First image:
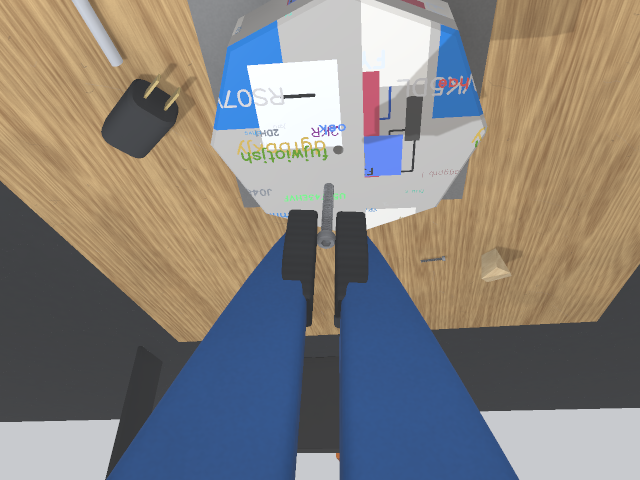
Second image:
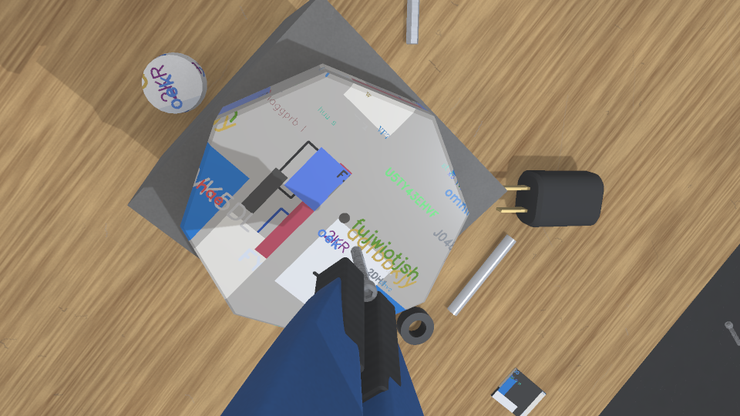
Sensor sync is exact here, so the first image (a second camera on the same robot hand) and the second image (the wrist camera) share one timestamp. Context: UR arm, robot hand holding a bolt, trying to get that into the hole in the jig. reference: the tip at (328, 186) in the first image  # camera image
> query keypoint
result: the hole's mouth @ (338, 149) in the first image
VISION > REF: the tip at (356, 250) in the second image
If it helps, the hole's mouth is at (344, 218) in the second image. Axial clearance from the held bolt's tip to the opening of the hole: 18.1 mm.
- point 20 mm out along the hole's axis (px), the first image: (337, 191)
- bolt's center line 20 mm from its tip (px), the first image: (326, 236)
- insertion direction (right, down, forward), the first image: [0.04, -0.73, 0.68]
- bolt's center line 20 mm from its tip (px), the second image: (366, 288)
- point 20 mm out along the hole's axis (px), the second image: (351, 247)
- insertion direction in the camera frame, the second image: [-0.13, -0.37, 0.92]
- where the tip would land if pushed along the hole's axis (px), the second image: (349, 224)
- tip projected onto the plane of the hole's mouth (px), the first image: (330, 149)

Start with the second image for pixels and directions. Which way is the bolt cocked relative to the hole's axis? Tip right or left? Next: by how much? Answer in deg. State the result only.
0°

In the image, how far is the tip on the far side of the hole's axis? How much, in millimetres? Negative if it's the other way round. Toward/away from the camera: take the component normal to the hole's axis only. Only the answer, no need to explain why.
2.3
